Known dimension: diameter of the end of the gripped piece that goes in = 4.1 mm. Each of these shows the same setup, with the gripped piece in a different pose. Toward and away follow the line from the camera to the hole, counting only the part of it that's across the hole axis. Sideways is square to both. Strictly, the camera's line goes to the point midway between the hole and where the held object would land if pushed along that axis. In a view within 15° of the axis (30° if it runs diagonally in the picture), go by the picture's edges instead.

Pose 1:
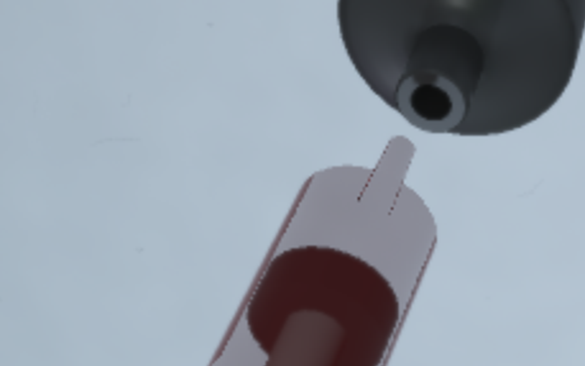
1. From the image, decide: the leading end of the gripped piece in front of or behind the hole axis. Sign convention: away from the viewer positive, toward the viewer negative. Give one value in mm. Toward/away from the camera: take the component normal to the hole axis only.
3.4
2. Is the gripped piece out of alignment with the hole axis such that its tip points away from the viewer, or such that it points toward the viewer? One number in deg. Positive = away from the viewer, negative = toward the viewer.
-8
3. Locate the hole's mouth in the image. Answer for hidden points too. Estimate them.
(431, 102)
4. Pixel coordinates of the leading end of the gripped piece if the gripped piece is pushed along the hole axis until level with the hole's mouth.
(413, 119)

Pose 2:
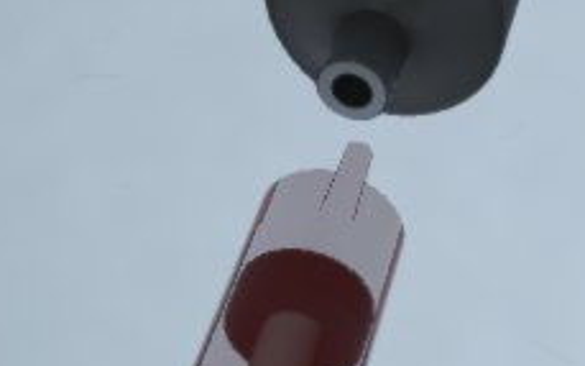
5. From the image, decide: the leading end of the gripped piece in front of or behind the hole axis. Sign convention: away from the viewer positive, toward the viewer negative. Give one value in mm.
2.1
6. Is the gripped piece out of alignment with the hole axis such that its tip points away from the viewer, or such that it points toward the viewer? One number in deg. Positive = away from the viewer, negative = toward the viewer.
-1
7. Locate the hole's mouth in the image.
(352, 91)
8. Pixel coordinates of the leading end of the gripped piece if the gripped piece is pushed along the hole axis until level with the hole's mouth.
(374, 115)

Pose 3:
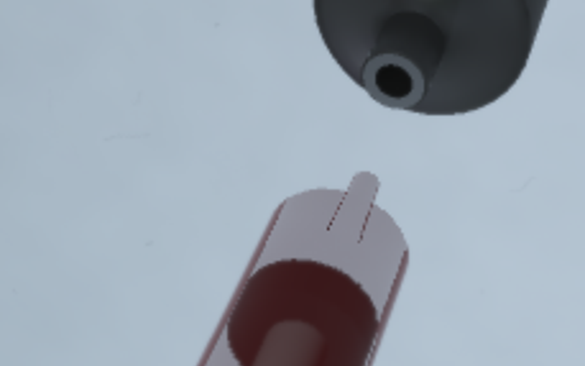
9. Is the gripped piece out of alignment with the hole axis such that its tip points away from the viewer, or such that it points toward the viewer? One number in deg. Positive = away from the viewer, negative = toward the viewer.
0
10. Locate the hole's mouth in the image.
(393, 81)
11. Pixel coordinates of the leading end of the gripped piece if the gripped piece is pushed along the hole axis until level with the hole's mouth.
(411, 84)

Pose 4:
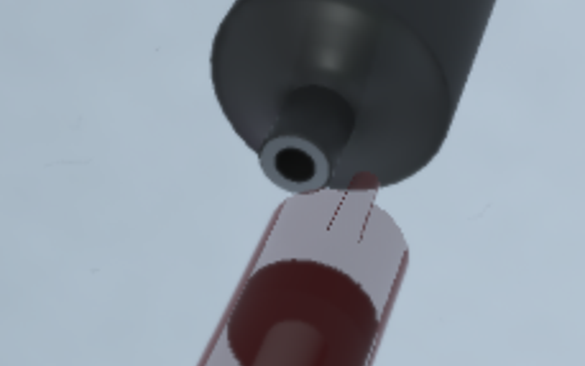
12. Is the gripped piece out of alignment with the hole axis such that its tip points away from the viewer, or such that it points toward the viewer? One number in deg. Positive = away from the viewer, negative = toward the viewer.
0
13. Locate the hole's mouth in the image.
(295, 165)
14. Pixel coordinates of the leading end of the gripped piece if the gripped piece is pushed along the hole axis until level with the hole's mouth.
(372, 168)

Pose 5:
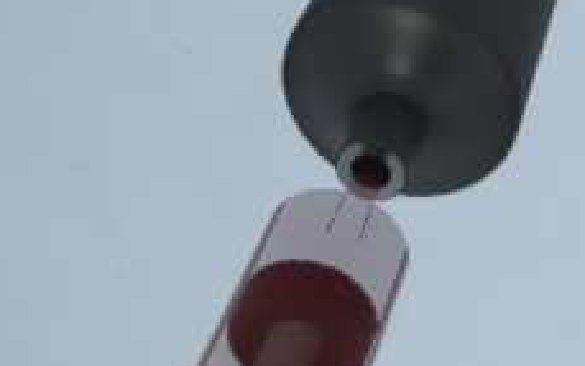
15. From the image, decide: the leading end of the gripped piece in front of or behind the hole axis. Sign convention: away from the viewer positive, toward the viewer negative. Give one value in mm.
0.0
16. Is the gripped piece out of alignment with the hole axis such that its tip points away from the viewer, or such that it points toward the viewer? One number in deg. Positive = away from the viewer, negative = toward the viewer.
0
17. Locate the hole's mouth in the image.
(370, 171)
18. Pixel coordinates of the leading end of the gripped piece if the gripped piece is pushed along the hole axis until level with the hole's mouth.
(370, 171)

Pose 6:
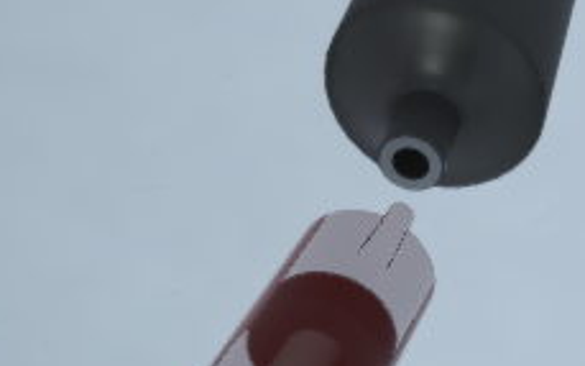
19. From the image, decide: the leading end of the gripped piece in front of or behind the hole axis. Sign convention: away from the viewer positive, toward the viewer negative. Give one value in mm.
-3.8
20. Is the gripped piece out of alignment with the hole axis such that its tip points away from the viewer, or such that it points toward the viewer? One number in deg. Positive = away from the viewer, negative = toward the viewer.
3
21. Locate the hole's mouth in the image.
(410, 163)
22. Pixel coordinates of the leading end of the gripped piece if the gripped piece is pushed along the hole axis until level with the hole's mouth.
(426, 145)
